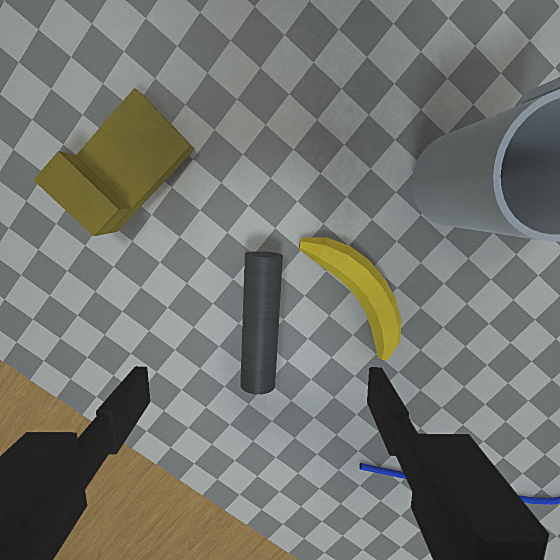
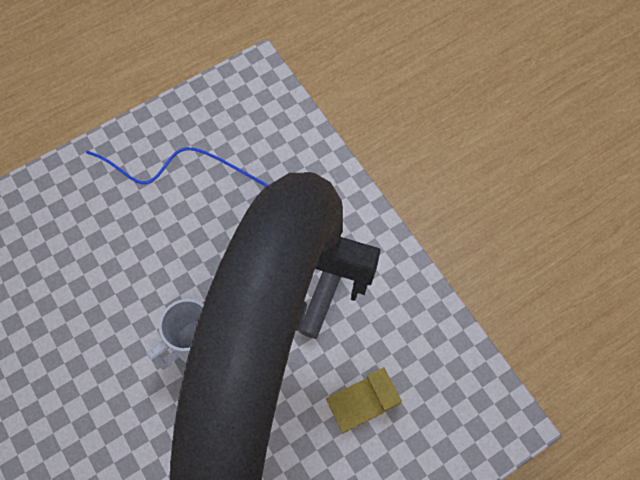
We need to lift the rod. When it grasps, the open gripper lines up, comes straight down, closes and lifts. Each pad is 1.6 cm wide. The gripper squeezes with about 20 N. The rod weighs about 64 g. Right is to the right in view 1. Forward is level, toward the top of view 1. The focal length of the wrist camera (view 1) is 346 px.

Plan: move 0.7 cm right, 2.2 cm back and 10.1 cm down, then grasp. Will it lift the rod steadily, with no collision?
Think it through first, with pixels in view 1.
Open fingertips: (208, 342) and (342, 343)
Their height above the table: 2.6 cm
Way in: clear.
The fingers overlap it by 0.3 cm from their tips.
They meet a corner or a slope.
That's too steep for friction to hold.
Answer: No.

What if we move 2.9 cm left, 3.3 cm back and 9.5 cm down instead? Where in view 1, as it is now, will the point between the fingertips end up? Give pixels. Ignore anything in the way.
(229, 359)

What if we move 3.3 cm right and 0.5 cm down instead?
(326, 379)
